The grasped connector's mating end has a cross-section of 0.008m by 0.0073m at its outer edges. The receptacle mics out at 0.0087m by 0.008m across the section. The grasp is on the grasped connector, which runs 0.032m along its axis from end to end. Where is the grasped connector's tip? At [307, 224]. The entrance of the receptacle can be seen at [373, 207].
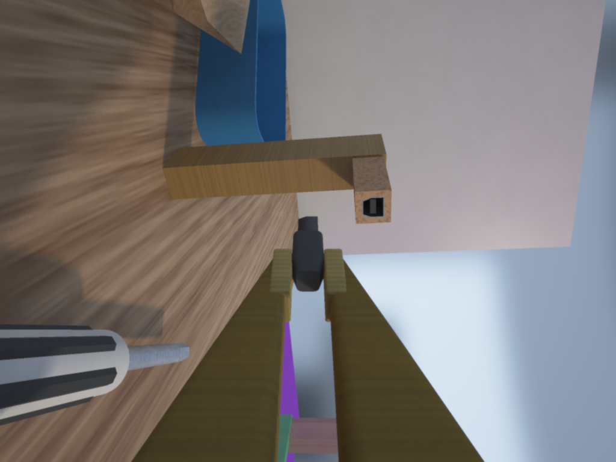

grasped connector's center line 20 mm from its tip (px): [307, 257]
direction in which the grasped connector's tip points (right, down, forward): [0.00, -0.56, 0.83]
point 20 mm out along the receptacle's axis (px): [377, 236]
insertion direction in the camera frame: [0.06, -0.56, 0.83]
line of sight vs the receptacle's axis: 31°
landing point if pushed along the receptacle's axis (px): [309, 211]
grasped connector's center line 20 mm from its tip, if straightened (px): [304, 256]

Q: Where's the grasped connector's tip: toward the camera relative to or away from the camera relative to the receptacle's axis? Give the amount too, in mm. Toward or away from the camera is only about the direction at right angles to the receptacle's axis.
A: 1.3 mm away

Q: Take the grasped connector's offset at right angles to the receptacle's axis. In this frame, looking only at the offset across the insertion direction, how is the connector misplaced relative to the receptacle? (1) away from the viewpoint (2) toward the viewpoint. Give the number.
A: 1

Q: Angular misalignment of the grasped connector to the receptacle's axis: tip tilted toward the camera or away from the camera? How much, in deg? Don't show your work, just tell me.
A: 1° toward

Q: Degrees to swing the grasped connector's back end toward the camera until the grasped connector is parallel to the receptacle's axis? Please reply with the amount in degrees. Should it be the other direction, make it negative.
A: 1

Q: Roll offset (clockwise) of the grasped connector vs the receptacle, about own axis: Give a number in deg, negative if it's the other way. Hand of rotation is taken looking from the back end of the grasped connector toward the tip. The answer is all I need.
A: 6

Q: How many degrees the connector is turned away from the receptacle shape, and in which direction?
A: 6° clockwise

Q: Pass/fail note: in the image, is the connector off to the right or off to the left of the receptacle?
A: Off to the left

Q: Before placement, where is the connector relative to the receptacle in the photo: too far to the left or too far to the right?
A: It's too far to the left.
